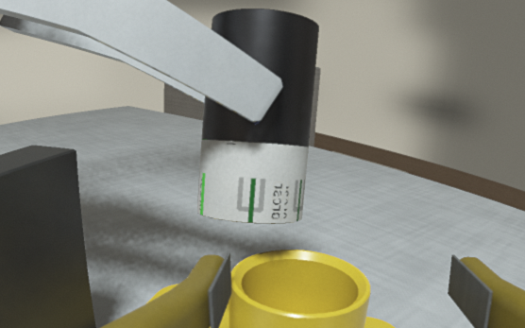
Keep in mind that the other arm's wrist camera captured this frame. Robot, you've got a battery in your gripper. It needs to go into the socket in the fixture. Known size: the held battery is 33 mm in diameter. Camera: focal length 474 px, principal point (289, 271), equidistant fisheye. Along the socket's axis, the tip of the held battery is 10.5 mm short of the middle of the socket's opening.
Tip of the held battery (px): (249, 215)
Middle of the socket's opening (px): (300, 278)
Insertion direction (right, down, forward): [-0.07, 0.89, 0.45]
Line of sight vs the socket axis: 63°
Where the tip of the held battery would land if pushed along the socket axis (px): (248, 245)
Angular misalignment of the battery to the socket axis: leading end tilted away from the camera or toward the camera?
Toward
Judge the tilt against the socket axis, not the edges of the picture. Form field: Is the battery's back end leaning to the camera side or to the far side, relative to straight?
The back end leans 12° to the far side.
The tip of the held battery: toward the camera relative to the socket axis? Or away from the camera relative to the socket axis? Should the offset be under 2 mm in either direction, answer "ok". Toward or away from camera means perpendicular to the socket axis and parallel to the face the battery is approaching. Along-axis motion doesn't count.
Away
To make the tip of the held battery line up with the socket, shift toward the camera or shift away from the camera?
Toward
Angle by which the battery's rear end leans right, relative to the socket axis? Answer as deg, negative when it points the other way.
+1
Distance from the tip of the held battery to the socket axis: 26.3 mm
